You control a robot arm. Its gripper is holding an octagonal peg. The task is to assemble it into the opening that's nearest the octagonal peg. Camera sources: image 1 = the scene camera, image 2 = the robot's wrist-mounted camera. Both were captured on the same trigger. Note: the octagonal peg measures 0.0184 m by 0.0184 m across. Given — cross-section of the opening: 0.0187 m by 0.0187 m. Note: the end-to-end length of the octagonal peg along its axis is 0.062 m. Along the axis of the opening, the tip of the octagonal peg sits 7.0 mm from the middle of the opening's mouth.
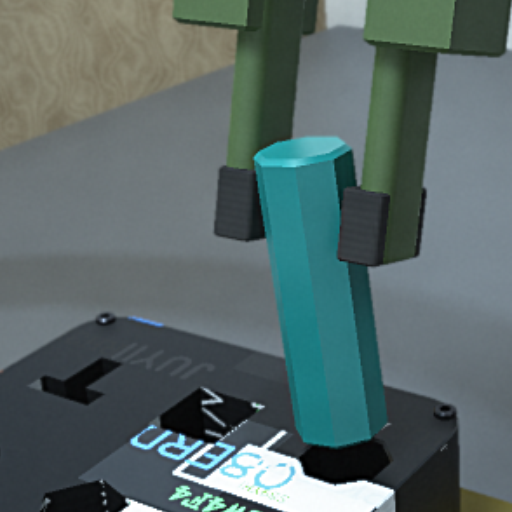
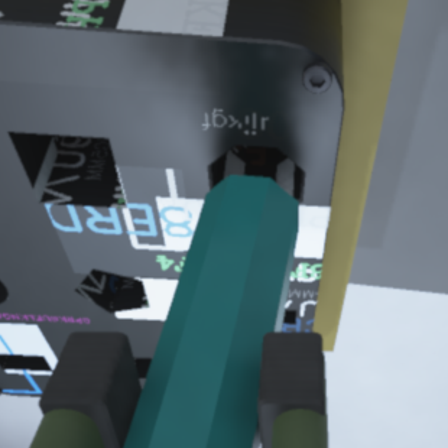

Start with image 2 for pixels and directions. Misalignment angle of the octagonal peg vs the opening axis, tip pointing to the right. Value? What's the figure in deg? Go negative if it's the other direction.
6
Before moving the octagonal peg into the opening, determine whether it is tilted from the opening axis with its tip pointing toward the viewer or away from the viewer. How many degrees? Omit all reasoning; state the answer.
2 deg away
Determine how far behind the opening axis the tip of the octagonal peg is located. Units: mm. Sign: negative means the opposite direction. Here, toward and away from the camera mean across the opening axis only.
0
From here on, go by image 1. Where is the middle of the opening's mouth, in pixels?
[344, 457]
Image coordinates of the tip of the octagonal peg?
[342, 429]
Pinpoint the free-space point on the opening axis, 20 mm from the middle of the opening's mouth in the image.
[338, 376]
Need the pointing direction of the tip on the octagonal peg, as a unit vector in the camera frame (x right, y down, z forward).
[0.13, 0.93, 0.35]
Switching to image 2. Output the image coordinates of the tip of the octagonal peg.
[254, 208]
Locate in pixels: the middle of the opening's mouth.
[256, 184]
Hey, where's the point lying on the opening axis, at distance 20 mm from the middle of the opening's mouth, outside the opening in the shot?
[250, 259]
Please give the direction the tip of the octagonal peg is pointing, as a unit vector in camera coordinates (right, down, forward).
[0.13, -0.81, 0.57]
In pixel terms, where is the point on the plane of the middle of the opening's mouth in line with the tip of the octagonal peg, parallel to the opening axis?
[256, 184]
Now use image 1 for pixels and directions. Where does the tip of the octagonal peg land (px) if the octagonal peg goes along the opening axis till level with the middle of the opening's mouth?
[344, 457]
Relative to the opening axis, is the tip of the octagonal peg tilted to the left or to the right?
right
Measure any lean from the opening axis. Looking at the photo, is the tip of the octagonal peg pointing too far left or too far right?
It's pointing too far right.
